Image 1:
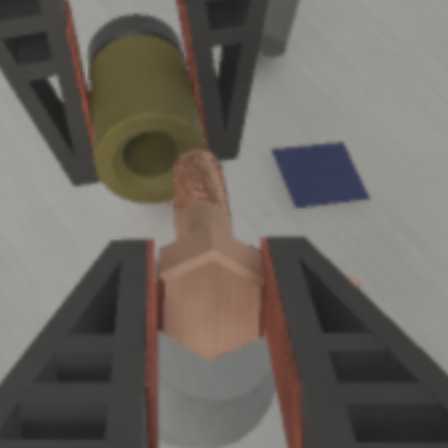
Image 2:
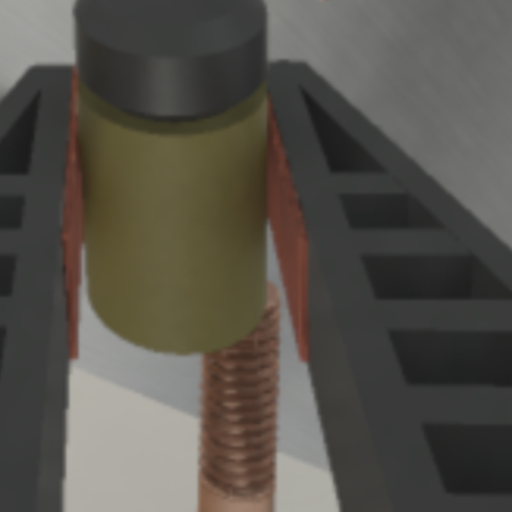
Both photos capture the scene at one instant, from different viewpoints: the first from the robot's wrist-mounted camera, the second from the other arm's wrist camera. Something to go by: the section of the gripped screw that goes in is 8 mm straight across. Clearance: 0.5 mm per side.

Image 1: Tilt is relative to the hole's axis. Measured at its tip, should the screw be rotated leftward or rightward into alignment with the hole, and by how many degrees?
Leftward, 3°

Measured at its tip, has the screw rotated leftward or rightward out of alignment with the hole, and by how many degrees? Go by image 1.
Rightward, 3°

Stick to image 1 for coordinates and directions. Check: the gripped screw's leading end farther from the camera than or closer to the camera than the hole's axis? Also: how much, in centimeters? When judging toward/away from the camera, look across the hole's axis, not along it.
farther, 0.25 cm

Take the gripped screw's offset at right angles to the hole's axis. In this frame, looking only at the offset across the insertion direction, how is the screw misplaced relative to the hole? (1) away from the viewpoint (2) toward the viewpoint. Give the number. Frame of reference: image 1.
1

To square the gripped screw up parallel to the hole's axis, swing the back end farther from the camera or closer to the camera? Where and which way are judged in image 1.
farther
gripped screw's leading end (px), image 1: (198,172)
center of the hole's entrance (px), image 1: (151,161)
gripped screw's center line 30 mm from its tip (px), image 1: (207,267)
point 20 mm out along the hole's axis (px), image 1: (166,251)
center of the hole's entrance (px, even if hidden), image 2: (175,290)
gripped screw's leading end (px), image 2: (242,287)
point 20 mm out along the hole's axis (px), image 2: (179,448)
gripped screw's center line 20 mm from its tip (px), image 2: (236,483)
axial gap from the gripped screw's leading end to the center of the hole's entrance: 0.16 cm
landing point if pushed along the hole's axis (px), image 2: (241,274)
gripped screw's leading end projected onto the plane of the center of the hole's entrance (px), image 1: (196,166)
